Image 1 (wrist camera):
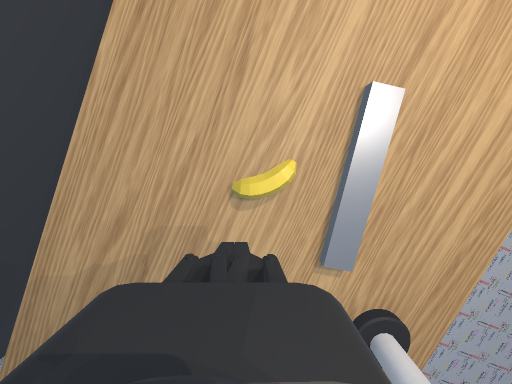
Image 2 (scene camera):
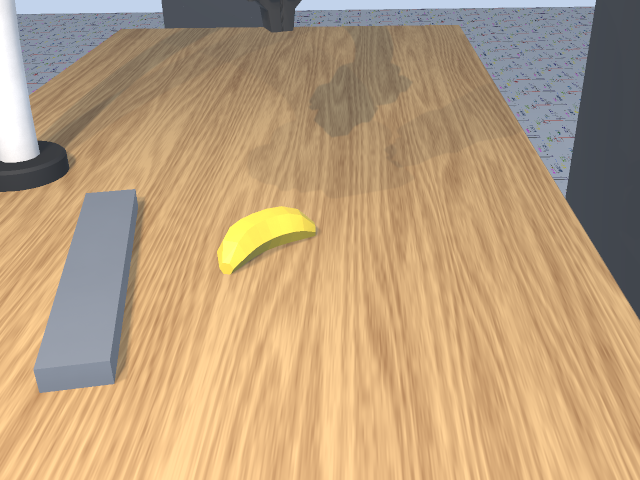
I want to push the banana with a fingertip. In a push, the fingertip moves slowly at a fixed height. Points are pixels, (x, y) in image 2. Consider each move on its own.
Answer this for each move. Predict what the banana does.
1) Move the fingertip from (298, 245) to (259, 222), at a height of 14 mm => It slides, and turns counterclockwise by about 40° (seen from above).
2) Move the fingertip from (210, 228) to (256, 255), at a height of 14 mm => It slides, and turns counterclockwise by about 50° (seen from above).
